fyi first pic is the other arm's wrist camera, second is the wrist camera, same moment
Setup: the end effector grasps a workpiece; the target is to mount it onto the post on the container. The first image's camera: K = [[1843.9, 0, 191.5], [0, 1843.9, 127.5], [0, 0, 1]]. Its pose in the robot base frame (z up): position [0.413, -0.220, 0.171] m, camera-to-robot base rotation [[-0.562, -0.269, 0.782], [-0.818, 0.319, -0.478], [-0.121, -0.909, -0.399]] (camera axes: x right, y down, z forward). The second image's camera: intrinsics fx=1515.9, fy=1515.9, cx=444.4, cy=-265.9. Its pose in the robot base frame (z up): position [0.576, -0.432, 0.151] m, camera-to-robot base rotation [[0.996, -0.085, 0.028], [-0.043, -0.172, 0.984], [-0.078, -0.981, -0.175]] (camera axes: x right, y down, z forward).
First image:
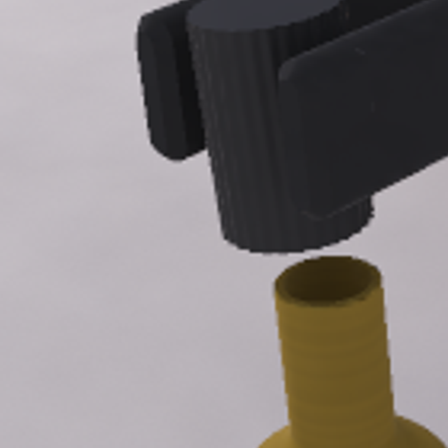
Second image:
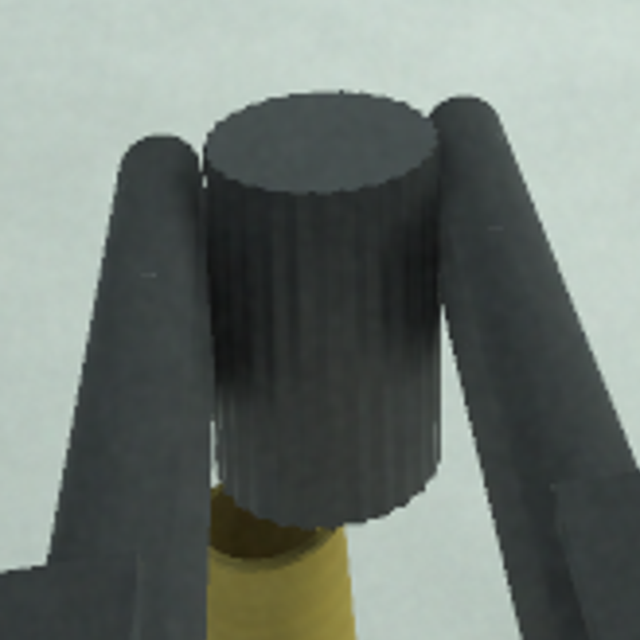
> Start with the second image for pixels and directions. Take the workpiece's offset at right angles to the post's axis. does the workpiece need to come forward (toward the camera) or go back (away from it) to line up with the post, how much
back, 1.4 mm

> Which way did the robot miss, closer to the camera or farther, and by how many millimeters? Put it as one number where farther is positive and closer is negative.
-1.4 mm

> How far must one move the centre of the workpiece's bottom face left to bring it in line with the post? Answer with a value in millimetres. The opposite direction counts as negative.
5.4

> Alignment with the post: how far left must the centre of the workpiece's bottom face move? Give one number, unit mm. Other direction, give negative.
5.4

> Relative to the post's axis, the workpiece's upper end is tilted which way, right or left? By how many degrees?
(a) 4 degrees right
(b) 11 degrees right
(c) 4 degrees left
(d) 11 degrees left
a

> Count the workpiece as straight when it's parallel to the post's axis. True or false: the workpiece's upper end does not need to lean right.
true
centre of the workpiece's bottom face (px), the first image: [297, 221]
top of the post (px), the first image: [327, 280]
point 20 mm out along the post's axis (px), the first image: [310, 117]
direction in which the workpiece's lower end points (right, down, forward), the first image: [0.16, 0.93, 0.34]
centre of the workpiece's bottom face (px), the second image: [329, 451]
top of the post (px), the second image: [264, 513]
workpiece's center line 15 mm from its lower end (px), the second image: [324, 272]
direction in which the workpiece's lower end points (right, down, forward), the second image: [0.01, 0.98, 0.18]
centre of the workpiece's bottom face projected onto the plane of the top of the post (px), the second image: [335, 512]
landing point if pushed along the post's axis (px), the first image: [302, 262]
